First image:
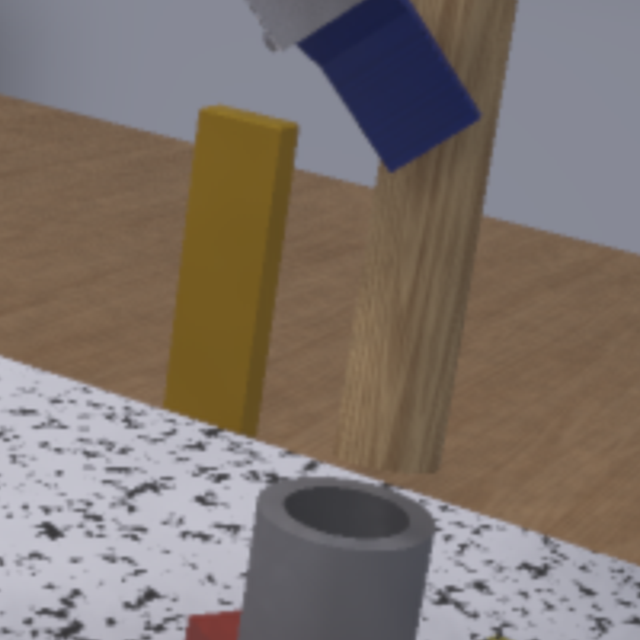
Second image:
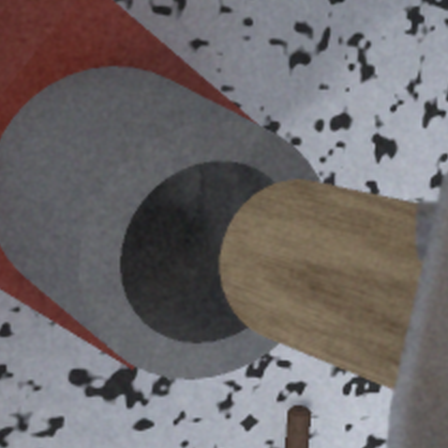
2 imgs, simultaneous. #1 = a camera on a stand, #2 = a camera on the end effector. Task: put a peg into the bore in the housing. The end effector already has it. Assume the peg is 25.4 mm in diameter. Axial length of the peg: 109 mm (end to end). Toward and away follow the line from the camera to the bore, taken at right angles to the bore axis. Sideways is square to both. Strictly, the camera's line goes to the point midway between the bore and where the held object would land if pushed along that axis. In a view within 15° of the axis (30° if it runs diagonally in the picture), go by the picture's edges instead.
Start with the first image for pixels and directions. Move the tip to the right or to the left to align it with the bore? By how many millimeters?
7.3 mm left
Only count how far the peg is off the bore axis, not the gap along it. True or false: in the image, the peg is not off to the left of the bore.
True
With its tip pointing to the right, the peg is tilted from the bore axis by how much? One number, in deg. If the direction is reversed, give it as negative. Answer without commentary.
0
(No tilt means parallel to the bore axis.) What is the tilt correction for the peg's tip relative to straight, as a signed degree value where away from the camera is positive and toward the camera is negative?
+11°
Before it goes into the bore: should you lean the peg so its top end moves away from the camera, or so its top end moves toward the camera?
toward
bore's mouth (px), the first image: (346, 511)
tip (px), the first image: (386, 461)
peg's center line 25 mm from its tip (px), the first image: (403, 356)
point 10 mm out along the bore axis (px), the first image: (352, 473)
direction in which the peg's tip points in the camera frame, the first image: [-0.15, 0.98, 0.13]
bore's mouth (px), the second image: (213, 253)
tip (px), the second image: (298, 261)
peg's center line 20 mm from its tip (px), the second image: (361, 281)
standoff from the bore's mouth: 14.2 mm
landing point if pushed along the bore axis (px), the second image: (253, 234)
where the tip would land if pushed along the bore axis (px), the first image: (377, 516)
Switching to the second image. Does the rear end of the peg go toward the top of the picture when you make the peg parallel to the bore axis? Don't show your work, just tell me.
no
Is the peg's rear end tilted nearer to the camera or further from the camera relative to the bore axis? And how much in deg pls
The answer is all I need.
9° nearer
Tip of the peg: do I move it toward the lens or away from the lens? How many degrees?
Toward the lens, 9°
